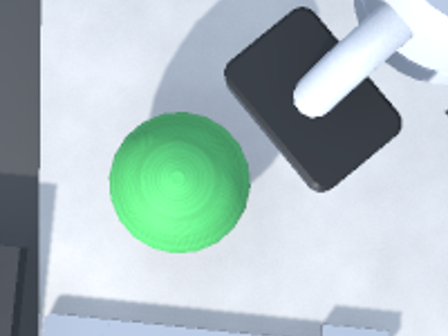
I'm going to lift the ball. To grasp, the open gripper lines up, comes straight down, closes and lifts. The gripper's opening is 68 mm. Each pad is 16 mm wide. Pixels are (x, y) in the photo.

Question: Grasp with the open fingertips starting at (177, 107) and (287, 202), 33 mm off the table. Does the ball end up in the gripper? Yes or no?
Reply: No
